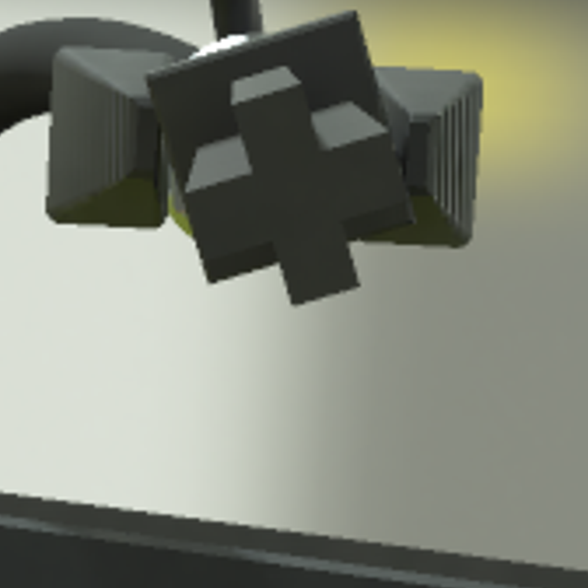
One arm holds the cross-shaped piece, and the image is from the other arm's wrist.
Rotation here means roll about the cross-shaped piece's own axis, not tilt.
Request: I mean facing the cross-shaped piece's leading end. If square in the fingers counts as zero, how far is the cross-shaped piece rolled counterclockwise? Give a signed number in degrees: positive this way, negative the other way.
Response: +20
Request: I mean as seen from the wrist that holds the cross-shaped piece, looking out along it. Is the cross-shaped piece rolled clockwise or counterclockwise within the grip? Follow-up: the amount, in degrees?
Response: Clockwise, 20°
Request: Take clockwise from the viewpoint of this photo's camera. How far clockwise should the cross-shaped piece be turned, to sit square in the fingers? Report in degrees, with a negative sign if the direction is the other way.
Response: +20
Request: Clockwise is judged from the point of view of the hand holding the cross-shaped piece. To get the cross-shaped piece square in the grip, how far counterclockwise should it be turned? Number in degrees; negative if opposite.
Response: +20
